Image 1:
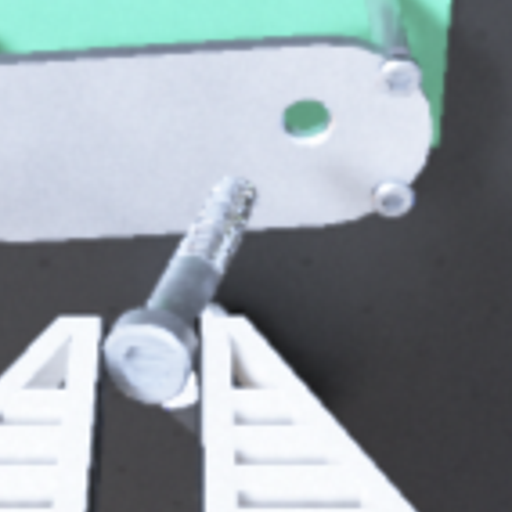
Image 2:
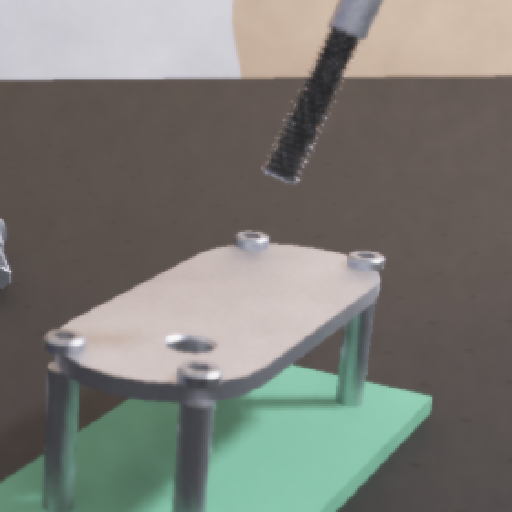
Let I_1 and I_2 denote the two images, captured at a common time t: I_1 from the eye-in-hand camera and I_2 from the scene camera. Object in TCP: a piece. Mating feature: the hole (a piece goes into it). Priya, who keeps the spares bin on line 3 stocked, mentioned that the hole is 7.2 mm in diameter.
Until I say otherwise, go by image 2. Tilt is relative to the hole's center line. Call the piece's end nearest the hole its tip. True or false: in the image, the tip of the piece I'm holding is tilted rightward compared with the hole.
False
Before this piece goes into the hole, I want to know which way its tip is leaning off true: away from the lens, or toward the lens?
Toward the lens
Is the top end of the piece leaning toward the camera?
No
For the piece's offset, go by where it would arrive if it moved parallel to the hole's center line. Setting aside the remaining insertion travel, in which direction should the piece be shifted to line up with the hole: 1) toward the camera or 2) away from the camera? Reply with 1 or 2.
1
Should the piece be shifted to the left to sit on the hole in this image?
Yes
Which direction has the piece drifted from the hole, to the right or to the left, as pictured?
It has drifted to the right.
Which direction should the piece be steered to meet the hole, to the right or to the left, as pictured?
It should be steered to the left.
